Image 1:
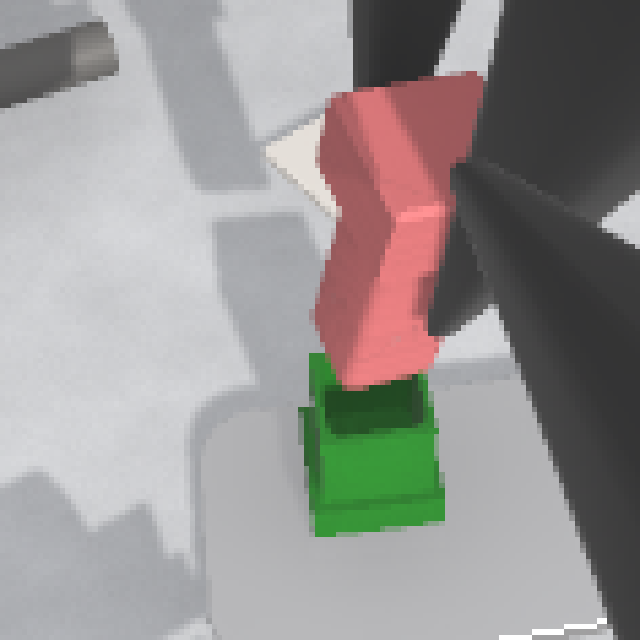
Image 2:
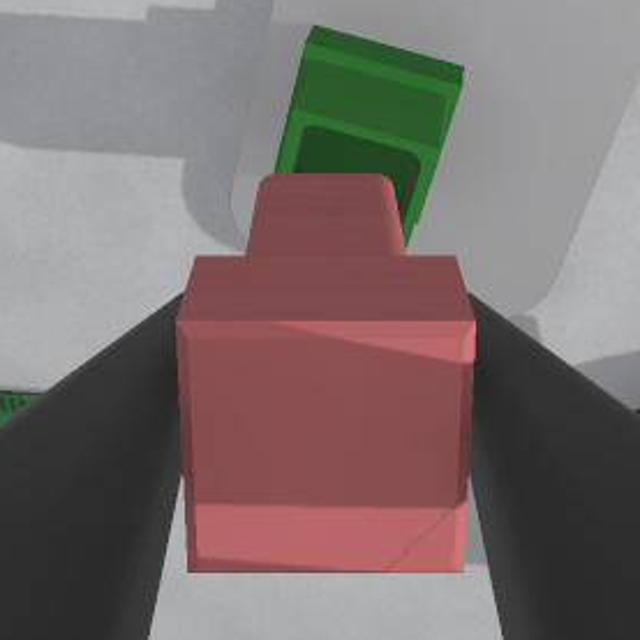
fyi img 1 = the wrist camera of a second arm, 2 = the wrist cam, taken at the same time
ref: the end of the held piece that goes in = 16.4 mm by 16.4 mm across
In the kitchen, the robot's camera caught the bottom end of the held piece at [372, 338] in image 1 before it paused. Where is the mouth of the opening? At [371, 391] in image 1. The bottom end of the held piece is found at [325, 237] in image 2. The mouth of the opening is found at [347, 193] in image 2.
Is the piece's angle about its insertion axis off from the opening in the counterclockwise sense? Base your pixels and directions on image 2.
Yes.
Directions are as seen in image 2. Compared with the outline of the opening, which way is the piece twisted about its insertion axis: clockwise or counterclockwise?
It's twisted counterclockwise.
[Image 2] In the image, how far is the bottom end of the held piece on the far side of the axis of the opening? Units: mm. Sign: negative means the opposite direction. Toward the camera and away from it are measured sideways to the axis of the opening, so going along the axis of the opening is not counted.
-0.1
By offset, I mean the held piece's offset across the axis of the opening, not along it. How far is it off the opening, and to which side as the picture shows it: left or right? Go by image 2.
1.2 mm to the left
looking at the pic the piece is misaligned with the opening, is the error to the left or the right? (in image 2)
to the left
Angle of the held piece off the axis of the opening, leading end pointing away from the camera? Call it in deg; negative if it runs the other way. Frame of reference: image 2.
10
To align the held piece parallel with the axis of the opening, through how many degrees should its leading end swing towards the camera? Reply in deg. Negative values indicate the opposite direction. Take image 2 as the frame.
10
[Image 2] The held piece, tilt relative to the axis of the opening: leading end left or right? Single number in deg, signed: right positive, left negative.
-6
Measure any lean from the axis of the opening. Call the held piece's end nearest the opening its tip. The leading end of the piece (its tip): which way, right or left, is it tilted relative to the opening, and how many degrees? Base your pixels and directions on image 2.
Left, 6°
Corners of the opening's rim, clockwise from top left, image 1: [317, 358], [412, 347], [428, 425], [328, 437]
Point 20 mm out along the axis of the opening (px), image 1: [372, 317]
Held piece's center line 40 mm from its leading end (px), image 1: [426, 179]
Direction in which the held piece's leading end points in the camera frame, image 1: [-0.07, 0.72, 0.69]
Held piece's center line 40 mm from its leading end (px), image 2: [325, 402]
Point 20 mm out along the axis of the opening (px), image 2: [326, 270]
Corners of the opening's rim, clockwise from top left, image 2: [301, 120], [425, 155], [391, 261], [274, 228]
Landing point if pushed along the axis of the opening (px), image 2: [339, 190]
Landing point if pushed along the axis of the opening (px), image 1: [371, 385]
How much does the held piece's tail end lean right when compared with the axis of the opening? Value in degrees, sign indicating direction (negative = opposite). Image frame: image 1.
11
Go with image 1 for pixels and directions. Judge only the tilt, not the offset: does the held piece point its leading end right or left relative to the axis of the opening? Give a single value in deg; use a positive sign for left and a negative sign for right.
11
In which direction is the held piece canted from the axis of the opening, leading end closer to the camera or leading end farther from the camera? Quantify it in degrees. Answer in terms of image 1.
Farther, 4°
